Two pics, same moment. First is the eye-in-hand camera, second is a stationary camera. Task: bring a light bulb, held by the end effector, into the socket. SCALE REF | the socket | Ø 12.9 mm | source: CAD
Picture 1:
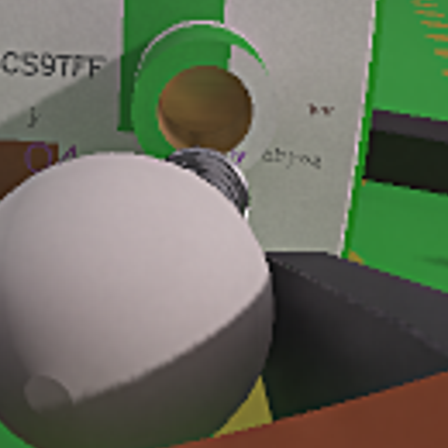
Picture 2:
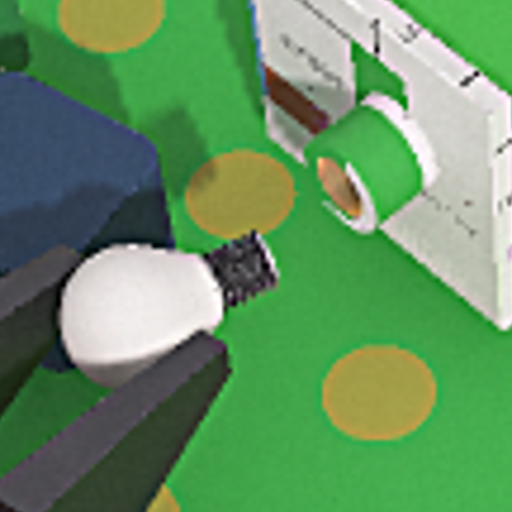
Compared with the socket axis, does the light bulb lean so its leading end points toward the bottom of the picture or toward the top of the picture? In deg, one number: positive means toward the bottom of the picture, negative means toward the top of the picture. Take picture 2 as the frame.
+13

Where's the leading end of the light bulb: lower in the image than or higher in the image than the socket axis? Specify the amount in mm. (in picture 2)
2.0 mm lower

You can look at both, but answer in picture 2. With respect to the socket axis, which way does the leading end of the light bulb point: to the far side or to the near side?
near side

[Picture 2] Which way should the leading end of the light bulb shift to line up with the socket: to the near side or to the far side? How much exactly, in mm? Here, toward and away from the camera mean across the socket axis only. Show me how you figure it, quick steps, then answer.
Picture 2: leading end at (267,258), socket at (340,187)
Picture 1: leading end at (202,194), socket at (205,112)
Let g be the gap along the axis, d the offset away from picture 2's camera, and s the offset downward in picture 2
s ≈ 2.0 mm
In picture 2 it looks 18.6 mm out along the axis: 0.92 g + 0.39 d = 18.6
In picture 1 it looks -1.7 mm across the axis (right is positive): -0.72 d + 0.7 s = -1.7
Solving: g = 18.4 mm, d = 4.3 mm
So: 4.3 mm to the near side

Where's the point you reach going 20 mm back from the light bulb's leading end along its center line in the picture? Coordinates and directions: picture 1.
(144,272)

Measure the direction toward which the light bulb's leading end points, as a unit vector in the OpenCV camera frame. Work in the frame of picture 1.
[0.43, -0.34, 0.84]

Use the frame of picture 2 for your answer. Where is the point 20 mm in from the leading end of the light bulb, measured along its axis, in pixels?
(170,303)

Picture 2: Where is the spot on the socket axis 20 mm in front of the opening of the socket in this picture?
(260,249)

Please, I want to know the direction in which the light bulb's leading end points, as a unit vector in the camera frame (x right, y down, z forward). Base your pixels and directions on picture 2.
[0.89, -0.44, 0.15]

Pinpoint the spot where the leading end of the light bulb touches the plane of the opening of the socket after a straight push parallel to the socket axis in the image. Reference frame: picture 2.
(339,201)

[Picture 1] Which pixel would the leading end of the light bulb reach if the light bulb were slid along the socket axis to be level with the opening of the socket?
(197,145)

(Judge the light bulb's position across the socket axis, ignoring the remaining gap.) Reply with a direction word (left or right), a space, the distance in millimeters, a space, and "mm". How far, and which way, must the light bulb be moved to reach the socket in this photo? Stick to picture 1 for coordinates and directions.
right 1.6 mm

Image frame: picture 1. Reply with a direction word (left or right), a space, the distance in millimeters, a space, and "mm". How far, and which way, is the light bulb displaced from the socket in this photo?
left 1.6 mm

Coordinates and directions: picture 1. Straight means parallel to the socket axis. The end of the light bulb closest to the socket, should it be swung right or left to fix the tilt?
It should be swung left.

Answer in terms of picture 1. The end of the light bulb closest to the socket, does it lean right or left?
It leans right.
